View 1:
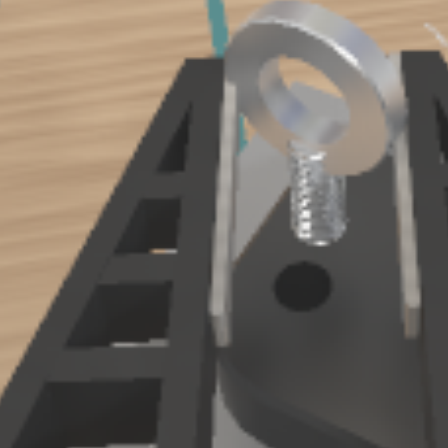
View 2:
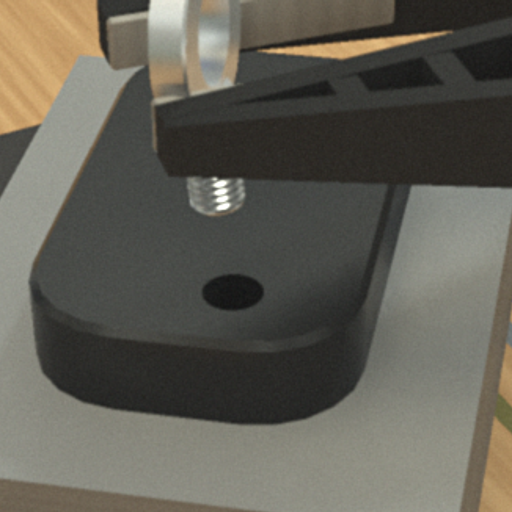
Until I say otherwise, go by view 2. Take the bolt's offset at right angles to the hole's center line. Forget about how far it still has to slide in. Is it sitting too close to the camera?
No
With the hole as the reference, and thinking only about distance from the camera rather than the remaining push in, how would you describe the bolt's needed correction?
Closer to the camera
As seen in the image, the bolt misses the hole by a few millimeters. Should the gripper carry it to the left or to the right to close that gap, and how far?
To the right, 1 mm
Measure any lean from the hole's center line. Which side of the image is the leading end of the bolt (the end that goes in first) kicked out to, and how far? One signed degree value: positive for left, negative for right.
-4°
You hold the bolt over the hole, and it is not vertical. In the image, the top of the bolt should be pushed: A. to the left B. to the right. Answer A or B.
B
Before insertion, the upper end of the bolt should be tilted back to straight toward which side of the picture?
Right
